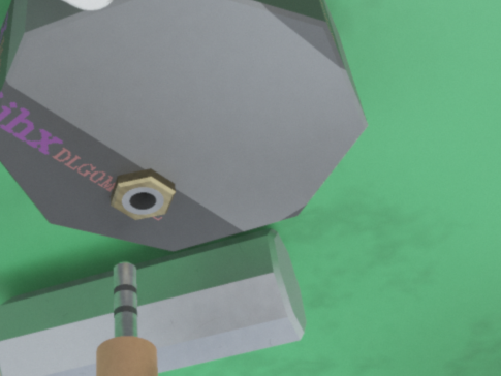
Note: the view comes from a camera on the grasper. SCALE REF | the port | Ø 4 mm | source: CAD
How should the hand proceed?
Swing the gripped plug's back end 2.3° toward the viewer, pivoting on its tip. Move the gripped plug 3 mm to the right and 12 mm toward the viewer. Then slide it straight in.
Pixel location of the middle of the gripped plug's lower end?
(124, 266)
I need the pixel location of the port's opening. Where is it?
(142, 200)
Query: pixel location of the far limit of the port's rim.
(143, 209)
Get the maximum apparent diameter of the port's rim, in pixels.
27 px
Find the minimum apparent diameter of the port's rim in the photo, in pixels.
18 px
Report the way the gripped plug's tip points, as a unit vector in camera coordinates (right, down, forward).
[0.00, -0.65, 0.76]
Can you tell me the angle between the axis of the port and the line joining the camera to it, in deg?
50.7°
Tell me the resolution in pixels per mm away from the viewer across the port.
4.4
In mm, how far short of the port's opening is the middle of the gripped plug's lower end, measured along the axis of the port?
3 mm
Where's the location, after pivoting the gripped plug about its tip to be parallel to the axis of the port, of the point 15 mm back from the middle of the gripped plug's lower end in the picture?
(127, 356)
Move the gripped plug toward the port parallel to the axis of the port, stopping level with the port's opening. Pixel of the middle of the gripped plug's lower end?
(124, 252)
